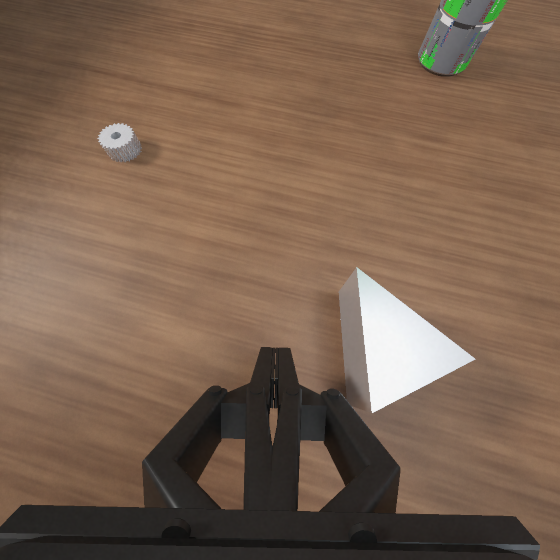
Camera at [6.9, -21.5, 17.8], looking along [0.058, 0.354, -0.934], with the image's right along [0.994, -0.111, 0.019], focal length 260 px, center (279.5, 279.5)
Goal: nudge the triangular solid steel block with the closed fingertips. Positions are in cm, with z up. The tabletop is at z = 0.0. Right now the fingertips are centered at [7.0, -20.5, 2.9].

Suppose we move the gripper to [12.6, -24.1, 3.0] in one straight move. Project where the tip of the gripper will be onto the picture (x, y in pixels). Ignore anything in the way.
[392, 421]

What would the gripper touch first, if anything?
The triangular solid steel block

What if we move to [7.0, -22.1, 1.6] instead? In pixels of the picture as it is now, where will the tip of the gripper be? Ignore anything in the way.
[278, 390]
